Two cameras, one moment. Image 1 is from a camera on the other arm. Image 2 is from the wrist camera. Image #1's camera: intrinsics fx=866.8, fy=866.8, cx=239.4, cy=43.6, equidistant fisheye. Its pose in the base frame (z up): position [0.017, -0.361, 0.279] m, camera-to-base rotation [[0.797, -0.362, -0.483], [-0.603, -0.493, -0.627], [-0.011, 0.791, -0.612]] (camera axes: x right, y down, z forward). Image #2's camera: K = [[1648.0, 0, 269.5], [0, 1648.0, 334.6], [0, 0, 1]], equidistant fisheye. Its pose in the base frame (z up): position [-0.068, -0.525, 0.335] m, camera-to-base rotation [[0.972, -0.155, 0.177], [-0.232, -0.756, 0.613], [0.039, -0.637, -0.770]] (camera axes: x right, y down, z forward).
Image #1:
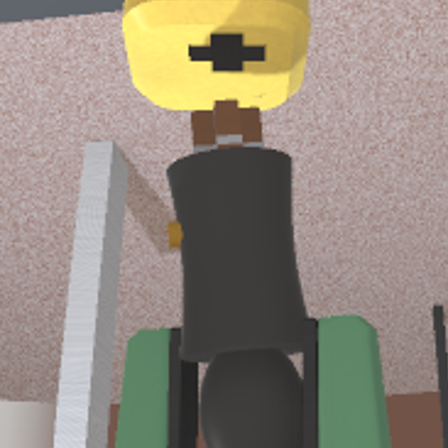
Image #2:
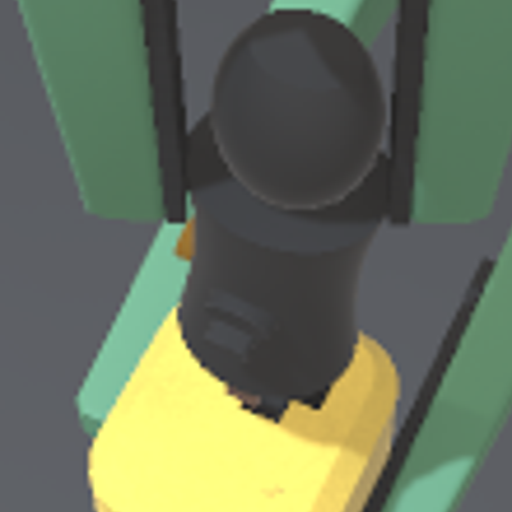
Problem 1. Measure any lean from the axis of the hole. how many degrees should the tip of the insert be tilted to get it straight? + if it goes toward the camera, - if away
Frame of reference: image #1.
-3°

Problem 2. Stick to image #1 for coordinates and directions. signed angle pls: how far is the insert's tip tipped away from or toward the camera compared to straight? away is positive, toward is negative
-3°

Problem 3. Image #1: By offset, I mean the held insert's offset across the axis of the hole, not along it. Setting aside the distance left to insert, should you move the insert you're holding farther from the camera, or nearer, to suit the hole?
Nearer

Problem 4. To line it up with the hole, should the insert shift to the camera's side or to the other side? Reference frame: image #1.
the camera's side

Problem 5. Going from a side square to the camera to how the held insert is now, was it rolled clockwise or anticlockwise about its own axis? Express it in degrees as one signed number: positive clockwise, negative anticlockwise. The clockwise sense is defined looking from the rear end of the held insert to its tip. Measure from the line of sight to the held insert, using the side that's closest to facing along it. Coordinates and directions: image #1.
4

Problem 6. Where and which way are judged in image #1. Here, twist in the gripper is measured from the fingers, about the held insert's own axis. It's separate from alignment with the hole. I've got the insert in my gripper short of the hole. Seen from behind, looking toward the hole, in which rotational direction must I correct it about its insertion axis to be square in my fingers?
Counter-clockwise

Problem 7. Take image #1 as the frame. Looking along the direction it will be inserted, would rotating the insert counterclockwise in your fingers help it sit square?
Yes

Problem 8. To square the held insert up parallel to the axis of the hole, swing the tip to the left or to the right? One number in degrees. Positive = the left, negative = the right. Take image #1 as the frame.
-5

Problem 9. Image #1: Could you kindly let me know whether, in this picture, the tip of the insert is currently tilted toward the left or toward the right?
The tip is tilted toward the left.
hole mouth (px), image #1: [227, 53]
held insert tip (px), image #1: [224, 113]
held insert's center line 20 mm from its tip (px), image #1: [239, 261]
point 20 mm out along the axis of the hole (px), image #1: [226, 196]
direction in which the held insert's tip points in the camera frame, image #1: [-0.09, -0.88, 0.47]
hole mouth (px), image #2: [280, 375]
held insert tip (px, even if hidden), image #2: [261, 364]
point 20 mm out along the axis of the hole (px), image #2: [282, 251]
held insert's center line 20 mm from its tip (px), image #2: [278, 249]
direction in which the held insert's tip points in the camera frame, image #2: [-0.07, 0.48, 0.88]
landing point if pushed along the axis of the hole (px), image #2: [262, 403]
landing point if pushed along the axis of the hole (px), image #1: [225, 67]

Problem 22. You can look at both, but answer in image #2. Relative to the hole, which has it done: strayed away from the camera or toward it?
toward
